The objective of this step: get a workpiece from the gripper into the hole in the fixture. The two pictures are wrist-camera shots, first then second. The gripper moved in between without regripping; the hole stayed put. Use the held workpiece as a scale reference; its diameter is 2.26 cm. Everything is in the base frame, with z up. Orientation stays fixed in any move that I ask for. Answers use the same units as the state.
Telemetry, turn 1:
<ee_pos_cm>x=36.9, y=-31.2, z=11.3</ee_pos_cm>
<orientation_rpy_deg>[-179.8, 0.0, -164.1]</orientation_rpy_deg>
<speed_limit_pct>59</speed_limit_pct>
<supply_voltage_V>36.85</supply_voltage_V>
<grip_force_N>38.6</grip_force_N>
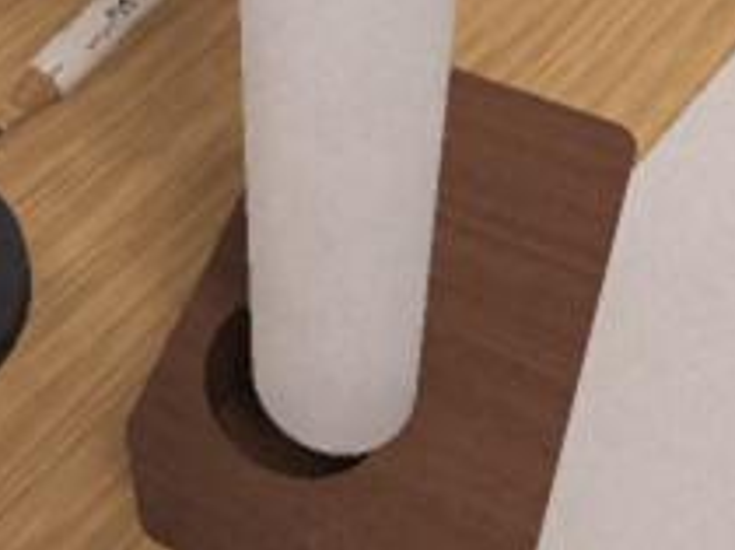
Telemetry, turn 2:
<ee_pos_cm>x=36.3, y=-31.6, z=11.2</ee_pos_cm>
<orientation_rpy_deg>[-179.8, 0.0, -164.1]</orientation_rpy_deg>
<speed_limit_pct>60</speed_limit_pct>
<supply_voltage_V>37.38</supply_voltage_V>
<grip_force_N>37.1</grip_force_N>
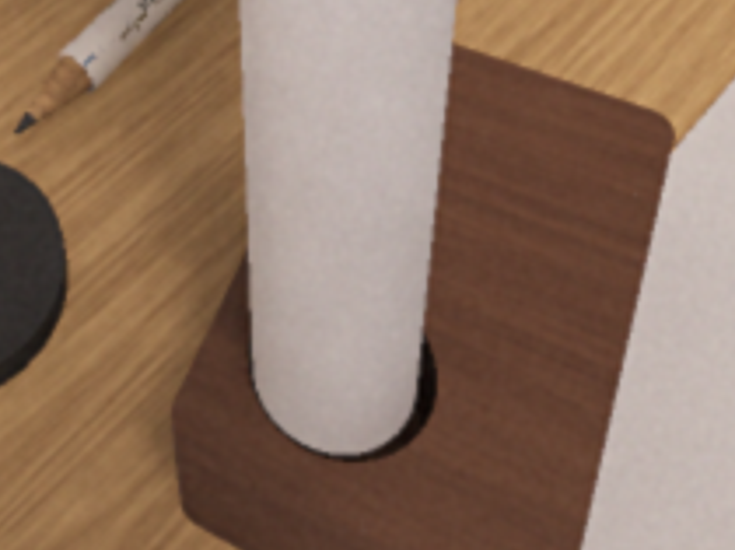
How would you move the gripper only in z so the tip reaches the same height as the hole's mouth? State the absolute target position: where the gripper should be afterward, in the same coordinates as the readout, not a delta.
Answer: x=36.3, y=-31.6, z=11.1

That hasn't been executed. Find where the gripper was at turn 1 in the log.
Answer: x=36.9, y=-31.2, z=11.3

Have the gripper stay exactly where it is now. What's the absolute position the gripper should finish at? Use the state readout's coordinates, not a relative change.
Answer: x=36.3, y=-31.6, z=11.2

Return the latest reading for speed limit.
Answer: 60%
